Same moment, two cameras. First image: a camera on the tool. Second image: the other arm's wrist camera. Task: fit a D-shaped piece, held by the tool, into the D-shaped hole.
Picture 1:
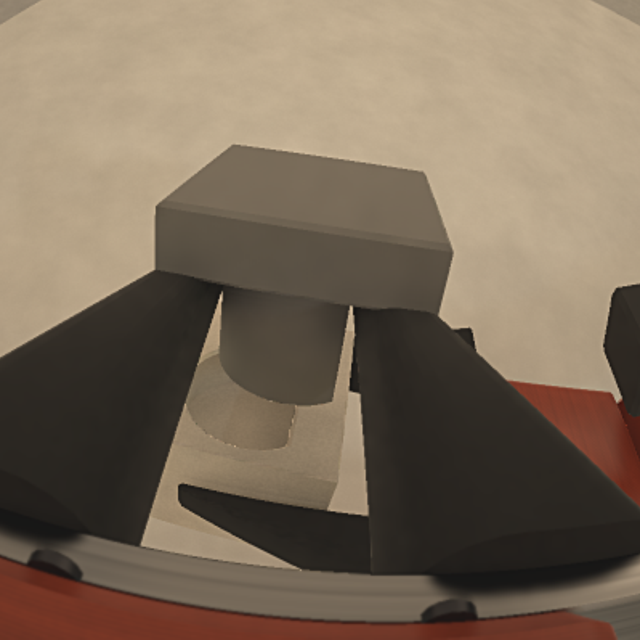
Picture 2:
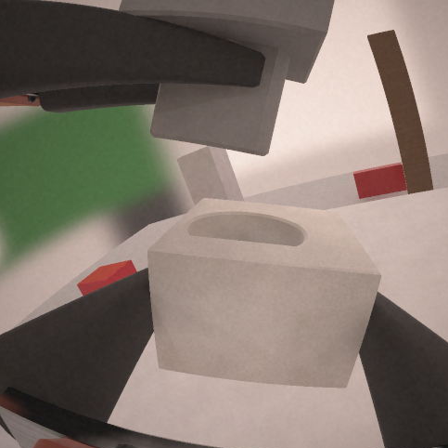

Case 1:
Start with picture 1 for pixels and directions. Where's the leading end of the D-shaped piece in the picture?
(294, 360)
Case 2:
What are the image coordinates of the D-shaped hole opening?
(254, 393)
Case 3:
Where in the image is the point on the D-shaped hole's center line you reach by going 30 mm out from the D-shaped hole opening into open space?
(267, 315)
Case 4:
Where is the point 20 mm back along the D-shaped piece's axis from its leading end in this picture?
(303, 289)
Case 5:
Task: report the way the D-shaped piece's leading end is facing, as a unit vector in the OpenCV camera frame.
[-0.11, 0.94, 0.32]
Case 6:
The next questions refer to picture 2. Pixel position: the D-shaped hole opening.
(246, 227)
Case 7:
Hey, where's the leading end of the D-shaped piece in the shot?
(208, 145)
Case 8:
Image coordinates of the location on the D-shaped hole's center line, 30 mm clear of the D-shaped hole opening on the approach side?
(253, 141)
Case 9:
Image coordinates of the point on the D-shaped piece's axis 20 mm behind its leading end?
(222, 83)
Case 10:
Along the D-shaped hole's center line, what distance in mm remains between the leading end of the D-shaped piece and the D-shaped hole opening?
28.1 mm
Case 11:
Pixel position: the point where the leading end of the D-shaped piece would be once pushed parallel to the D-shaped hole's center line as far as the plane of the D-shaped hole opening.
(204, 232)
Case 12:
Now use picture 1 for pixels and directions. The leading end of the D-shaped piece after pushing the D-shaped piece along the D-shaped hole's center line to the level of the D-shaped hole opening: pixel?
(278, 432)
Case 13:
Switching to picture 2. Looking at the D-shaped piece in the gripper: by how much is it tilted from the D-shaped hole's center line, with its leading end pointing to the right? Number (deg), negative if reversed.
-7
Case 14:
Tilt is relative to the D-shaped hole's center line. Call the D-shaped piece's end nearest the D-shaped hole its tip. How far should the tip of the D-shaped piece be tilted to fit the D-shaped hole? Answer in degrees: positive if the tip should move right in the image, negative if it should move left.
+7°
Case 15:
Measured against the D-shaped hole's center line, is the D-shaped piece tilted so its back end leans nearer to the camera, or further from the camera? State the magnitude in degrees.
3 deg further
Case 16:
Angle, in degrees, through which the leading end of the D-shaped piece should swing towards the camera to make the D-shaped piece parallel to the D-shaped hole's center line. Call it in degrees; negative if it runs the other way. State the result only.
-3
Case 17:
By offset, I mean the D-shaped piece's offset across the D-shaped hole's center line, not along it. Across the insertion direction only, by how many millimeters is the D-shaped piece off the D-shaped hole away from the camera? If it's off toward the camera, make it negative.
-7.6 mm
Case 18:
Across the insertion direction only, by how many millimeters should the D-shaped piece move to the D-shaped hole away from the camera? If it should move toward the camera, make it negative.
+7.6 mm
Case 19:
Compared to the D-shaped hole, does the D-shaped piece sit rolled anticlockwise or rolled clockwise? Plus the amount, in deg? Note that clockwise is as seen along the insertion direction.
0 deg
